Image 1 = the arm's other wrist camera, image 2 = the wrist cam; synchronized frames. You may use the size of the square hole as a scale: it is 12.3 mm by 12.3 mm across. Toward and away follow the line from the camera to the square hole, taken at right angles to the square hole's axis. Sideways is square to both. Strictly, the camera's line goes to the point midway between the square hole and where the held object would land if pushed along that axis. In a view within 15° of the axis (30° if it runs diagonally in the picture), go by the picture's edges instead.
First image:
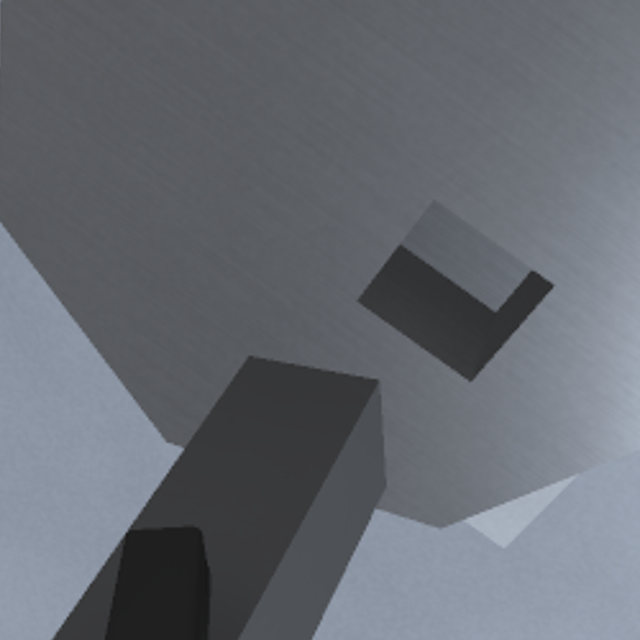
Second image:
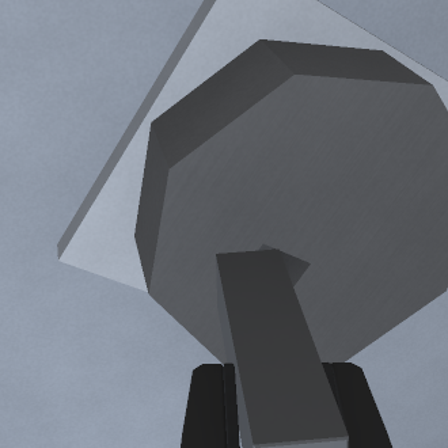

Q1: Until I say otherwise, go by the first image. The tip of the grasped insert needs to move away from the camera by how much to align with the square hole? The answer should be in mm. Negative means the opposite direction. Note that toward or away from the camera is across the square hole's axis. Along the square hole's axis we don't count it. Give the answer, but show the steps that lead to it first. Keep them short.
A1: The first image: tip at [319, 419], square hole at [453, 293]
The second image: tip at [247, 278], square hole at [270, 277]
Let g be the gap along the axis, d the offset away from the first image's camera, and s the offset to the right in the first image
s ≈ -5.4 mm
In the first image it looks 13.9 mm out along the axis: 0.48 g + 0.88 d + 0.05 s = 13.9
In the second image it looks -1.7 mm out along the axis: 0.68 g - 0.52 d + 0.52 s = -1.7
Solving: g = 9.8 mm, d = 10.7 mm
Final answer: -10.7

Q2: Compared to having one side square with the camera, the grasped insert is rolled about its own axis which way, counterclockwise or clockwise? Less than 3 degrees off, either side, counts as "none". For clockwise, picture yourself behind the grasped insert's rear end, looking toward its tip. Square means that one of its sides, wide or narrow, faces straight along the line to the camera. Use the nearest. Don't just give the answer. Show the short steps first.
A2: Across its tip, its midline runs from [257, 407] to [384, 432]
Square to the camera, that would run from [260, 384] to [378, 454]
So it's rolled about 27° counterclockwise
Final answer: counterclockwise

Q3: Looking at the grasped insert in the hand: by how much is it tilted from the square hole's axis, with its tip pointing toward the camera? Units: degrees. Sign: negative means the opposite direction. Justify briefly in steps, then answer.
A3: Tip at [319, 419]
10 mm back along its center line: [271, 502]
If it were straight, that would be at [282, 489]
The difference has a component of 17.3 px away from the camera
At about 10.21 px/mm, that's 17.3 / 10.21 = 1.7 mm
Its rear end leans asin(1.7 / 10) = 10° that way, so its tip points toward the camera
Final answer: 10

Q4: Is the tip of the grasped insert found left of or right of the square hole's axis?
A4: left

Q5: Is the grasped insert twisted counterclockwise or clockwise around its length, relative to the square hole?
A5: counterclockwise

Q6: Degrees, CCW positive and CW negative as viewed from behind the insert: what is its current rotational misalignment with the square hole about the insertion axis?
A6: 33°
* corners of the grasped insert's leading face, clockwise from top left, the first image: [250, 353], [380, 378], [387, 484], [263, 457]
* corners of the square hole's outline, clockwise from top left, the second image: [263, 243], [311, 263], [277, 308], [229, 290]
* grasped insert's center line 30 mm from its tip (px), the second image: [280, 400]
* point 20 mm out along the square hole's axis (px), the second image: [307, 348]
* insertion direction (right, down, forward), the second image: [-0.21, -0.42, 0.88]
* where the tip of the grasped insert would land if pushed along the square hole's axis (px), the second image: [232, 245]
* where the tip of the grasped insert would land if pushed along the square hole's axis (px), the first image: [351, 361]
